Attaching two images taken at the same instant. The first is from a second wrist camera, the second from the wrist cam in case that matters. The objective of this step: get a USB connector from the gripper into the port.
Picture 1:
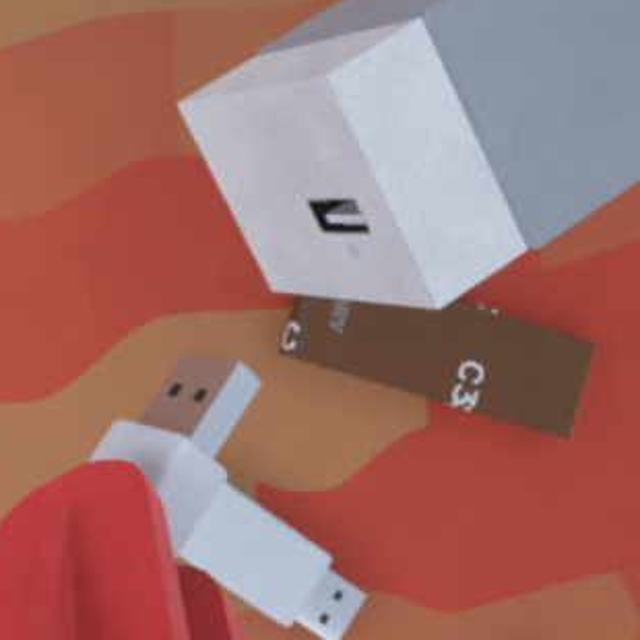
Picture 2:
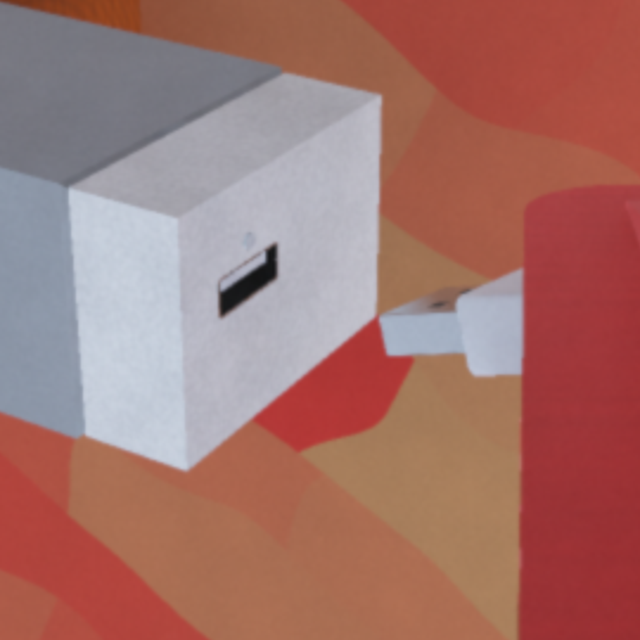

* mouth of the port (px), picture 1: [338, 216]
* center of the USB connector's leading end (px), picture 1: [222, 366]
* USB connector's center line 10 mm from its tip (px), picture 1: [180, 431]
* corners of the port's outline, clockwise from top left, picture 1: [307, 201], [354, 200], [370, 232], [322, 231]
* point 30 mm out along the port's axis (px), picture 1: [156, 332]
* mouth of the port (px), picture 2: [248, 279]
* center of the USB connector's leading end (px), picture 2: [416, 320]
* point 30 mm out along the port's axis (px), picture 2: [471, 344]
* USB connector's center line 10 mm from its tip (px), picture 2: [489, 317]
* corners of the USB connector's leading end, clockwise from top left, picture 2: [377, 315], [444, 286], [452, 325], [385, 356]
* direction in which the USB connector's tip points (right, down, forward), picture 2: [-0.79, 0.05, 0.61]
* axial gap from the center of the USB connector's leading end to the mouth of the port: 27.0 mm
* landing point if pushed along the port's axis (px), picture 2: [208, 260]
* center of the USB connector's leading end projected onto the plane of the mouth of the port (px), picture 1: [389, 256]

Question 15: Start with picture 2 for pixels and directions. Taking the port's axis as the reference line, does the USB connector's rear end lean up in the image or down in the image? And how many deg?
14 degrees up

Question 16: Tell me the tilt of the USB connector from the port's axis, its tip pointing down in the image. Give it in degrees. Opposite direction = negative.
+14

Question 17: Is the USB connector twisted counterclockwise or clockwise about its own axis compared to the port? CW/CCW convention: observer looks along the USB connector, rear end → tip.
clockwise

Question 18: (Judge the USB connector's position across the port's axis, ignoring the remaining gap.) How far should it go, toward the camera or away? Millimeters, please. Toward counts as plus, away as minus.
-10.0 mm

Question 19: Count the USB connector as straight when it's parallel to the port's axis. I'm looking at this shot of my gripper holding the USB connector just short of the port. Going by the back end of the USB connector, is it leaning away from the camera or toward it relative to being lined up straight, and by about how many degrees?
Toward the camera, 17°

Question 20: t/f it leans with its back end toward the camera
true

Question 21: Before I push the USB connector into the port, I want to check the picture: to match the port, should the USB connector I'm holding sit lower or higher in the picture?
lower
